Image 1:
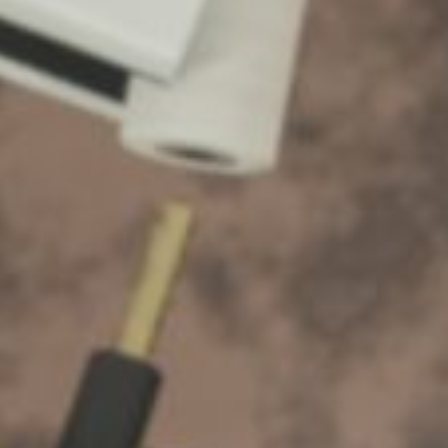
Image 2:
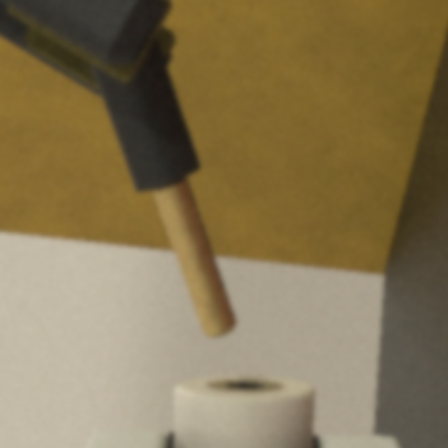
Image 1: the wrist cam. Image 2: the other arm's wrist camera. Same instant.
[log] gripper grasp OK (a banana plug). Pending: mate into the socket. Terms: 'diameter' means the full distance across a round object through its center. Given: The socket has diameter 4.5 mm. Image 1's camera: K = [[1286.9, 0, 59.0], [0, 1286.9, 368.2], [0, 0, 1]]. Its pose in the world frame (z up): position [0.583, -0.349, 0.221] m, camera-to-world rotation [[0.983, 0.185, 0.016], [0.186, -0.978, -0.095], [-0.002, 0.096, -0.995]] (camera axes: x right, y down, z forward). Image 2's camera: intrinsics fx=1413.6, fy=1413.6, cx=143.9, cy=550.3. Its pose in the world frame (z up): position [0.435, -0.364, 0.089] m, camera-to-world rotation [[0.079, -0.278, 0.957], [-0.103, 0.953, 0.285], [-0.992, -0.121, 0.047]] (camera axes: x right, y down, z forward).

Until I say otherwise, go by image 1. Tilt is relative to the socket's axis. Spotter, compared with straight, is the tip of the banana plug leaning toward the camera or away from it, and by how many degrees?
Away from the camera, 21°
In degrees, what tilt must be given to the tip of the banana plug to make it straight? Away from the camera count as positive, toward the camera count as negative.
-21°
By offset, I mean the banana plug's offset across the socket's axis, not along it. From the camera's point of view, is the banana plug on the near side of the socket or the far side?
The near side.
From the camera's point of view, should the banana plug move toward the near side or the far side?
Toward the far side.
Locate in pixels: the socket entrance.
(195, 155)
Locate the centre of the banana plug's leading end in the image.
(180, 208)
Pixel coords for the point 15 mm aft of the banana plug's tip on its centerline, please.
(135, 340)
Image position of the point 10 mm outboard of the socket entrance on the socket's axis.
(177, 251)
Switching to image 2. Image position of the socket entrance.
(245, 386)
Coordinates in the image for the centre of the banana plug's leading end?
(221, 332)
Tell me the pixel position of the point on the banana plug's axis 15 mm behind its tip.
(177, 205)
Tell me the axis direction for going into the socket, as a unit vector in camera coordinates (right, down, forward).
[-0.01, 0.96, 0.28]
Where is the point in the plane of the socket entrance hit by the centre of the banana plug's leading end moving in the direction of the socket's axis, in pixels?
(220, 386)
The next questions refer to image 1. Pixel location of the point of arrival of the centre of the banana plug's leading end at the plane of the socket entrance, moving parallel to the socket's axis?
(191, 149)
